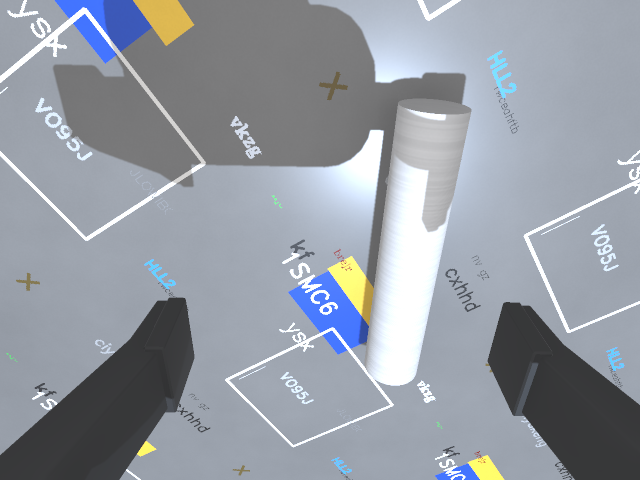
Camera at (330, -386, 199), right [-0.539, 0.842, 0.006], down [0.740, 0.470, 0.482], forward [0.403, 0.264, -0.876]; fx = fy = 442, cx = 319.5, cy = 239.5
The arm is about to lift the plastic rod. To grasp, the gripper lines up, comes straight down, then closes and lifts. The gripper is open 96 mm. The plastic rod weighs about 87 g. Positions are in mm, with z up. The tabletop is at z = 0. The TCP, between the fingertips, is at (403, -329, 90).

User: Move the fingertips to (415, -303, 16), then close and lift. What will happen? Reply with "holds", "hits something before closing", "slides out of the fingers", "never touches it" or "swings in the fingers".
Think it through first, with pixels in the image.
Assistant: Open fingertips: (268, 267) and (463, 270)
Their height above the table: 16 mm
Way in: clear.
The fingers overlap it by 14 mm from their tips.
Width at the pads: 28 mm
Once gripped, the pads press on it about 5° from head-on.
Weight: about 87 g
Center of mass: (408, 256), 7 mm horizontally from the middle of where it's gripped
The pads can hold that.
Answer: holds
